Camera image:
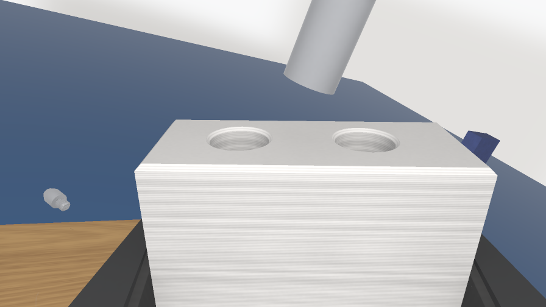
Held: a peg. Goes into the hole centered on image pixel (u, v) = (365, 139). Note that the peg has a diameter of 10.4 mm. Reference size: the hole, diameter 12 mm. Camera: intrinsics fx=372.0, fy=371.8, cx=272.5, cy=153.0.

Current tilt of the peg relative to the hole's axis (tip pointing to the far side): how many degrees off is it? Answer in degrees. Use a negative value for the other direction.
-4
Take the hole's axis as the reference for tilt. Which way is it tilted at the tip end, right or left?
left
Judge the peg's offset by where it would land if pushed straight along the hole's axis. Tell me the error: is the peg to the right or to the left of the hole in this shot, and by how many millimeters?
To the left, 12 millimeters
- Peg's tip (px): (308, 83)
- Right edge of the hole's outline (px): (395, 141)
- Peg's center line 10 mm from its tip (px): (330, 31)
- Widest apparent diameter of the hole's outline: 61 px
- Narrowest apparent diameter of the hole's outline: 21 px
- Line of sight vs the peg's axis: 80°
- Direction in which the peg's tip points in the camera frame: [-0.35, 0.86, 0.37]
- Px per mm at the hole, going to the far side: 1.8
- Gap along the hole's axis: 11 mm
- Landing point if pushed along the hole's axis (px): (306, 138)
